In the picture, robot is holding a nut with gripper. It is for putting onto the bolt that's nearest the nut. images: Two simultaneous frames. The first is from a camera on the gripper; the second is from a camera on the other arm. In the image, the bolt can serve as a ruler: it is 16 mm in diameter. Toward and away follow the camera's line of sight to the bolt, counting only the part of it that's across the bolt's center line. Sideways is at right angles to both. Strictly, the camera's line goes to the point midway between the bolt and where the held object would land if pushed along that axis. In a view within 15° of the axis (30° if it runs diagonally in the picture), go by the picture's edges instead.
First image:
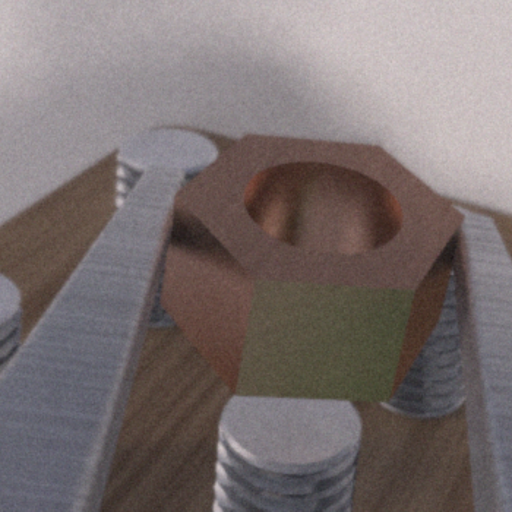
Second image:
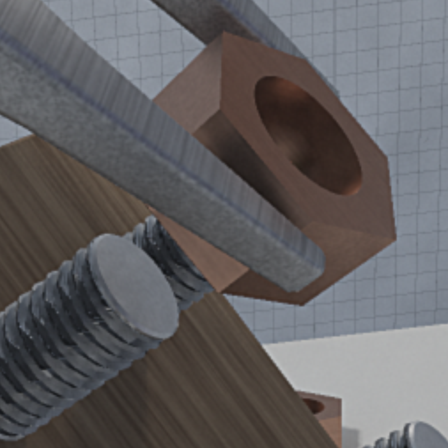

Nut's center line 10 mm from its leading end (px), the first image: (318, 234)
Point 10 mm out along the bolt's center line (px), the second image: (200, 237)
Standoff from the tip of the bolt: 14.2 mm
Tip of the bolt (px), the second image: (138, 283)
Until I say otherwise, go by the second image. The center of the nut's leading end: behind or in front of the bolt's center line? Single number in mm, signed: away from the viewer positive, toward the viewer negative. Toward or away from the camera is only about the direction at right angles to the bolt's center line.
-0.6
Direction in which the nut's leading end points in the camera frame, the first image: [-0.19, 0.91, 0.37]
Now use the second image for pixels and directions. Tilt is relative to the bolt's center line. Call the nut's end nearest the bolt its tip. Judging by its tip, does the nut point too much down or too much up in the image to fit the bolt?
down
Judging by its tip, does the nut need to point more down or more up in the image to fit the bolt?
up
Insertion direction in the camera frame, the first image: [-0.11, 0.95, 0.30]
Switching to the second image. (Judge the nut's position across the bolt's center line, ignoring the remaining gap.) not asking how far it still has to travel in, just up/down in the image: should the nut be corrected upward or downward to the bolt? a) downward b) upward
a
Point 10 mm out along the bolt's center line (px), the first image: (299, 340)
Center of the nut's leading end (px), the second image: (219, 209)
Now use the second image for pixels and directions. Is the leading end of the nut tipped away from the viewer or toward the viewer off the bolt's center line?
Away
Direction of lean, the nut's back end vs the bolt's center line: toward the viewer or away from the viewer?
Toward
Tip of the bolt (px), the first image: (291, 418)
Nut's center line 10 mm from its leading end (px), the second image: (284, 155)
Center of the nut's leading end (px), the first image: (302, 314)
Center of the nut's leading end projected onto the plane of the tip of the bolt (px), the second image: (129, 275)
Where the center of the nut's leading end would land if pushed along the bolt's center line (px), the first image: (291, 427)
